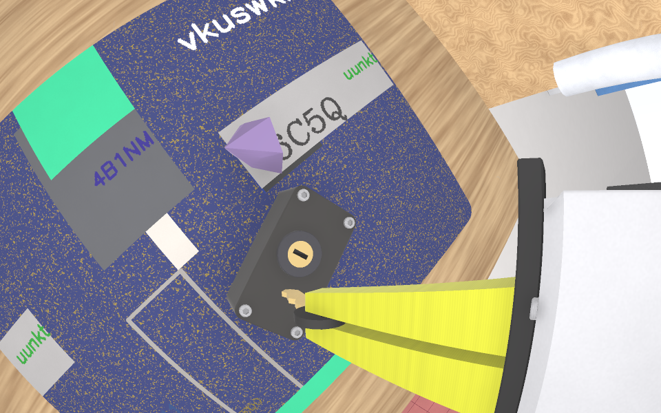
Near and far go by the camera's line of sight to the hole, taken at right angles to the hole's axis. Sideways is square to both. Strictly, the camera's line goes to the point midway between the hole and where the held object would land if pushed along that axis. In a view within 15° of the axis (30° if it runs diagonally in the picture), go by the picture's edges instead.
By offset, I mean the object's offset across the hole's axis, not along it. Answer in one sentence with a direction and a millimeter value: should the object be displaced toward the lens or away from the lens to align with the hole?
It should be displaced 6.3 mm away from the lens.

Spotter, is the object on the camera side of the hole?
Yes

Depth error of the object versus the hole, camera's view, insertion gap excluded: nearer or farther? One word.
nearer

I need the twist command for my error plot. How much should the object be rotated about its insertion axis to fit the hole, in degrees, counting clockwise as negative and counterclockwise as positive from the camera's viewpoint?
-29°

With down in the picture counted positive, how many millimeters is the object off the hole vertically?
19.9 mm

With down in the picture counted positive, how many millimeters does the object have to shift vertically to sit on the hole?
-19.9 mm

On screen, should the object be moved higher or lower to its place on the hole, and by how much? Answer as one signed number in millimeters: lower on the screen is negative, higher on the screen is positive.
+19.9 mm

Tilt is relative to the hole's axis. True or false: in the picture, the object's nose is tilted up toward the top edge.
True

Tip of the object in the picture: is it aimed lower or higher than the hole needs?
higher

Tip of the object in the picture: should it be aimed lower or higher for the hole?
lower
